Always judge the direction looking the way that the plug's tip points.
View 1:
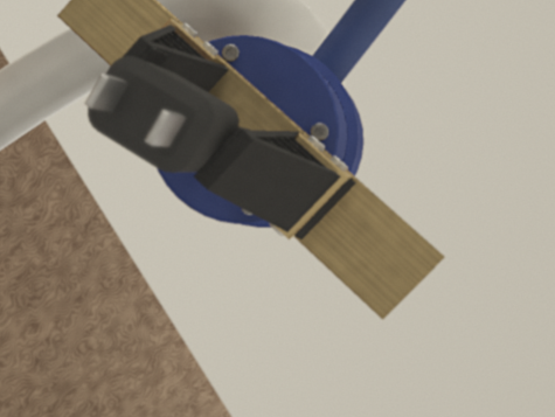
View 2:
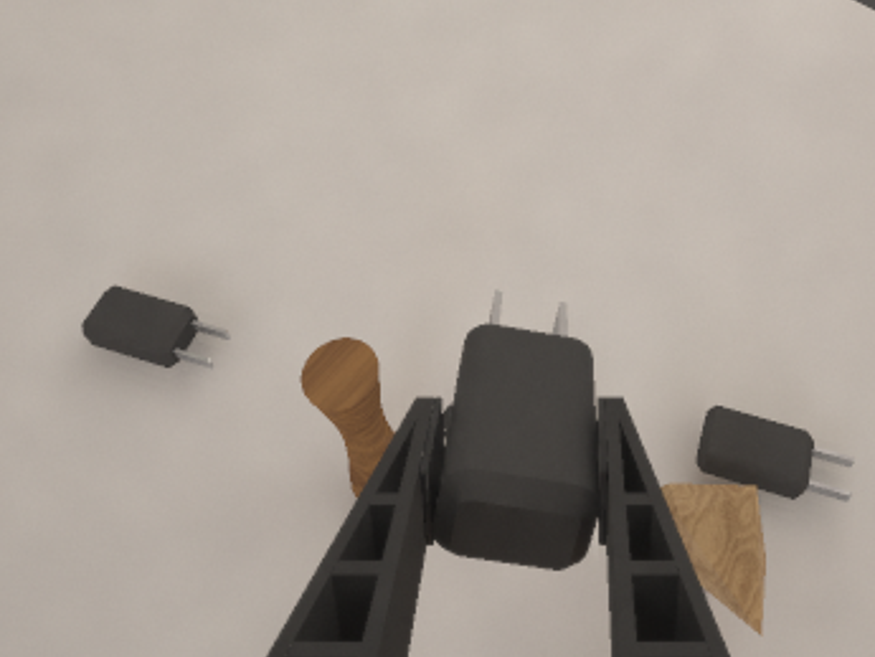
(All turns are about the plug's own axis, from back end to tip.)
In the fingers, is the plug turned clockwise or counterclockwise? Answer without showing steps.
clockwise

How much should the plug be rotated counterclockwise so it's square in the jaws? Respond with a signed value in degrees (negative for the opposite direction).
12
